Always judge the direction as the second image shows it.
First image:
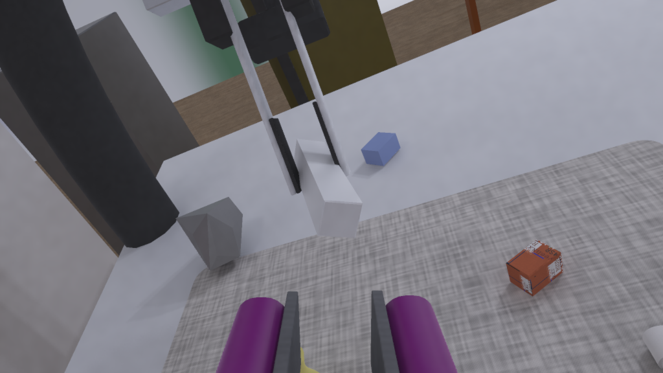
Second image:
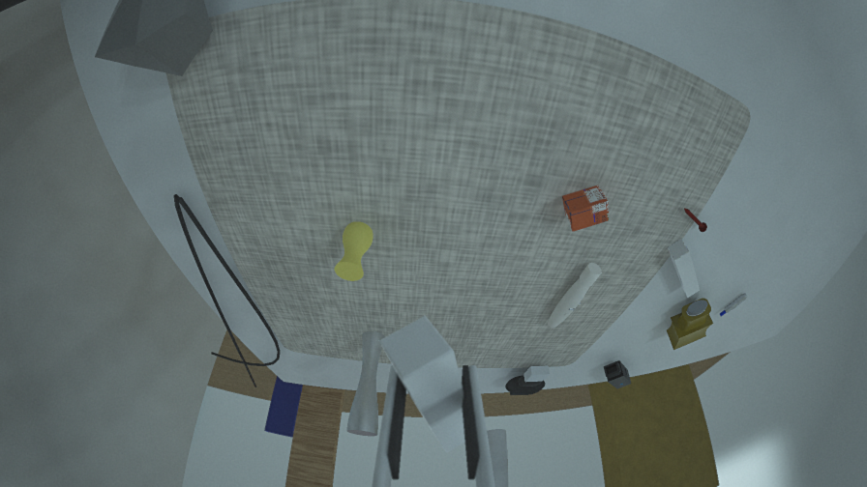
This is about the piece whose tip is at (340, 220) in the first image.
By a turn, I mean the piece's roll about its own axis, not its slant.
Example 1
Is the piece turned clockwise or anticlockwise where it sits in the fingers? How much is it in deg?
Anticlockwise, 31°
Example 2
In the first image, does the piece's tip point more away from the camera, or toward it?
Toward
